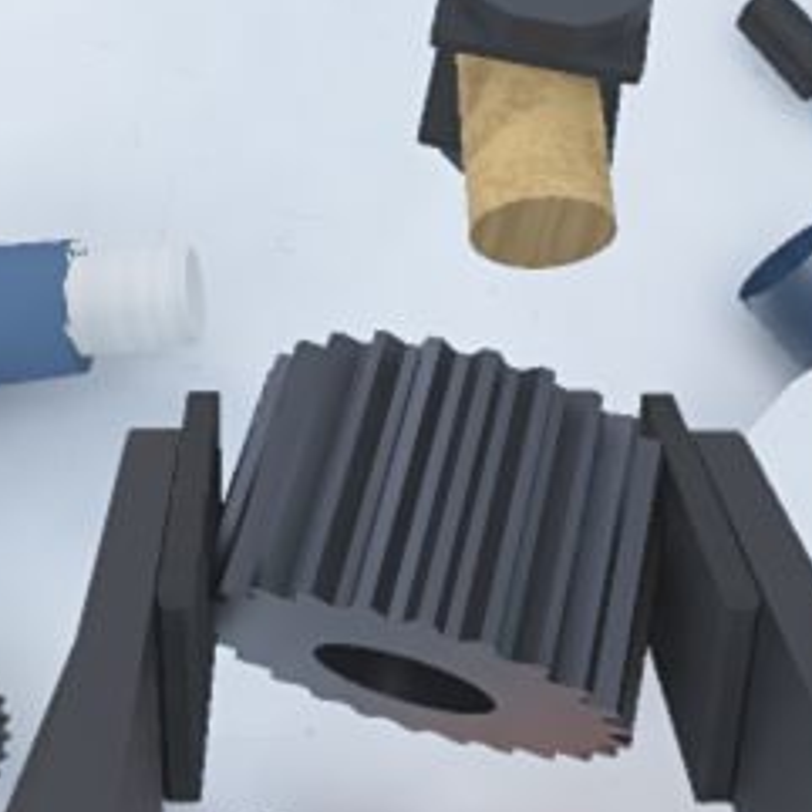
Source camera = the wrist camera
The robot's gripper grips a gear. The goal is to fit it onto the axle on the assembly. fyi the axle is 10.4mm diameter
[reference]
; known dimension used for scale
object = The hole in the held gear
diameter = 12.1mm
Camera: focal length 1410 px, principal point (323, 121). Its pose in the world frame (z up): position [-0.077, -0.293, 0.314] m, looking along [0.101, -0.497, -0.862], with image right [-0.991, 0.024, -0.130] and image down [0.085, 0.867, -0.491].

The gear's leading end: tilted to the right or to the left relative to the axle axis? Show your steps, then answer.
Leading end at (464, 434)
10 mm back along its center line: (430, 572)
If it were straight, that would be at (473, 578)
The difference has a component of 42.3 px to the left
At about 15.12 px/mm, that's 42.3 / 15.12 = 2.8 mm
Its tail end leans asin(2.8 / 10) = 16° that way, so its leading end points to the right
Answer: right
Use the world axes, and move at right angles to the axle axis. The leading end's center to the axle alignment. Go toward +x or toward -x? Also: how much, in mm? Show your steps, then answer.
Move to the right ≈ 6.5 mm, along [-1.00, 0.01, 0.01]
Move away from the viewer ≈ -6.7 mm, along [-0.01, 0.08, -1.00]
x: 6.5 × -1.0 + -6.7 × -0.01 = -6.4 mm
Answer: -x, 6.4 mm
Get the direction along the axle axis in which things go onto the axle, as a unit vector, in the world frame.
[-0.01, -1.00, -0.08]
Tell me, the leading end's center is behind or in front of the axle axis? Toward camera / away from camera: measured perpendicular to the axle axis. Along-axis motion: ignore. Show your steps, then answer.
Leading end at (464, 434), axle at (542, 234)
Gap along the axis ≈ 11.9 mm
Pushed straight on, it lands at (455, 283)
Its miss has a component of 43.9 px away from the viewer
Scale that way ≈ 6.56 px/mm
Offset = 43.9 / 6.56 = 6.7 mm
Answer: behind
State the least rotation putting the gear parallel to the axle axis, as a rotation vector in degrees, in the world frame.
[-2, -1, 16]
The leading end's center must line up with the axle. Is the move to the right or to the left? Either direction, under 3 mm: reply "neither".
right
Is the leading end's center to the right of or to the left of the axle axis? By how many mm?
left, 6.5 mm
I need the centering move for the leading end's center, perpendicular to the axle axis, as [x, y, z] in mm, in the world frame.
[-6.5, -0.4, 6.7]
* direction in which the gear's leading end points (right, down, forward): [0.28, -0.80, 0.53]
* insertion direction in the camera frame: [0.00, -0.83, 0.56]
